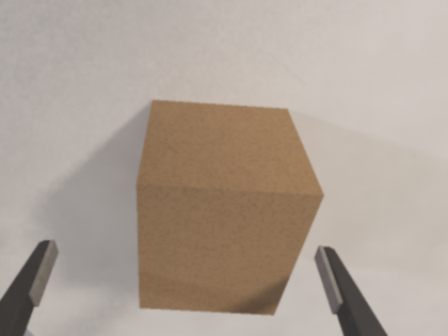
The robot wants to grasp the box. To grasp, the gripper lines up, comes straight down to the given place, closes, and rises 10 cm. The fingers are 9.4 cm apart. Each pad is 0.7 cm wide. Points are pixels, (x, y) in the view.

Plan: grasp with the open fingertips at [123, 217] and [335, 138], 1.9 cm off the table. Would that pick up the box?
Yes
